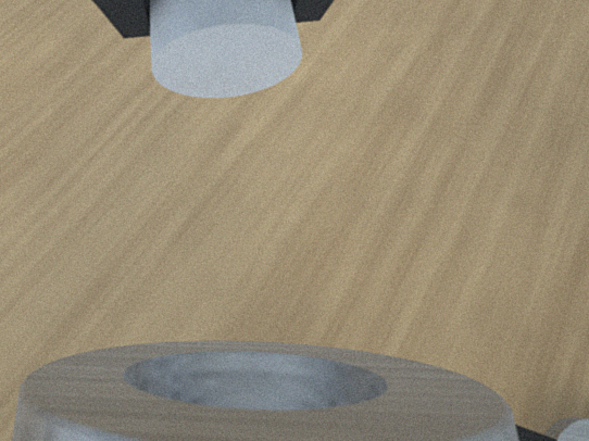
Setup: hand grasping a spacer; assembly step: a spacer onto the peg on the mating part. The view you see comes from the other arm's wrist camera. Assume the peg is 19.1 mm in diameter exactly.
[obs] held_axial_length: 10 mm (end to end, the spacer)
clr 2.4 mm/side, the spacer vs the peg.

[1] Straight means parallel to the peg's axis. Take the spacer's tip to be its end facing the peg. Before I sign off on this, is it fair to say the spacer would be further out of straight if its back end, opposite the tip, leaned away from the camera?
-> Yes
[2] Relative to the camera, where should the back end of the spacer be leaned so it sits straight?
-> Toward the camera
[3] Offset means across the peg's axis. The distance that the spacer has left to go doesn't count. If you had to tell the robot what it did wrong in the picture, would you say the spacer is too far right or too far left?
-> I'd say it's too far left.
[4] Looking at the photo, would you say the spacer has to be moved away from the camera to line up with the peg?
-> No
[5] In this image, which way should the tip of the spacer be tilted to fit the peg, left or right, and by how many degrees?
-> Left, 6 degrees
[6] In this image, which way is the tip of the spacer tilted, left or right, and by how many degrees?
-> Right, 6 degrees
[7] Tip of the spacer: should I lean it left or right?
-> Left.
